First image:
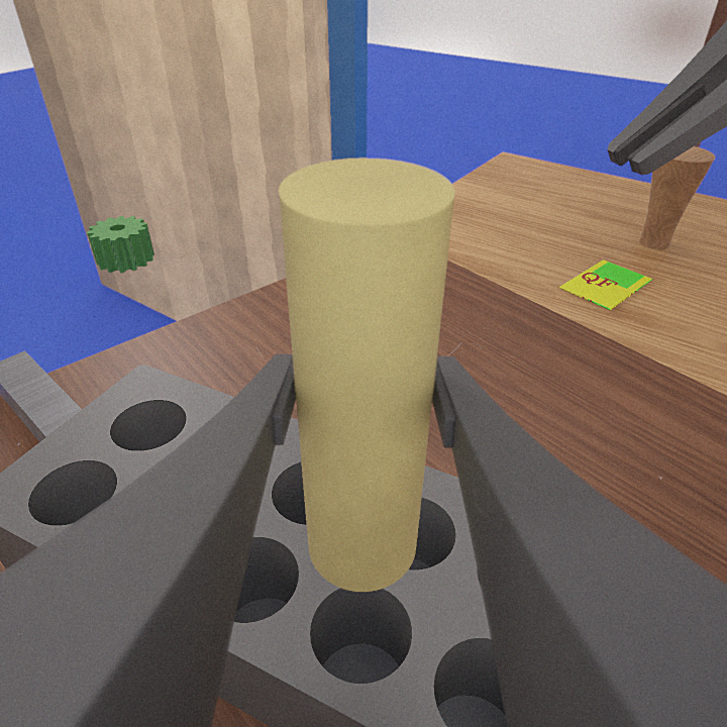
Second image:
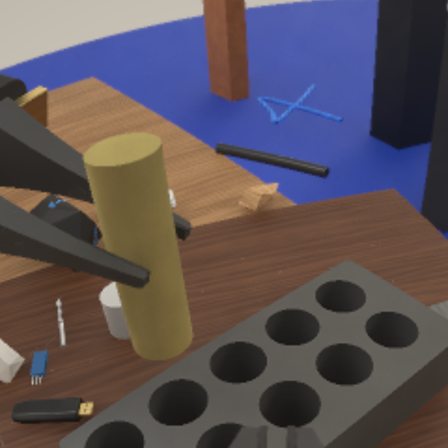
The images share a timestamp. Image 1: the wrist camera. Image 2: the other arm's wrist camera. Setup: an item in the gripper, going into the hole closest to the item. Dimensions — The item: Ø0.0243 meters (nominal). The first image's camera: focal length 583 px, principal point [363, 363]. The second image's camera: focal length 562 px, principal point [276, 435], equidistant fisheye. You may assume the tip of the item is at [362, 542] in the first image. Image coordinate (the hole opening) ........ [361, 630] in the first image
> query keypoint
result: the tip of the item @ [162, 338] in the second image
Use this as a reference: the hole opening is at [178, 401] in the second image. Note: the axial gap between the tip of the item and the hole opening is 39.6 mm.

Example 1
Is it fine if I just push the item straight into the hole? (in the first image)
Yes. It's lined up and straight, so guide it straight in.
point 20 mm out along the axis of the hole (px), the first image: [361, 589]
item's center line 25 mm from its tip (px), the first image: [363, 467]
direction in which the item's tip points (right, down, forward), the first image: [-0.01, 0.79, 0.62]
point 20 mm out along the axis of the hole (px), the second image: [170, 371]
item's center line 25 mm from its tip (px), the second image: [151, 289]
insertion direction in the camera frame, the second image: [0.02, 0.59, 0.81]
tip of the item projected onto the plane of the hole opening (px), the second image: [177, 402]
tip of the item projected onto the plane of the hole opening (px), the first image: [361, 630]
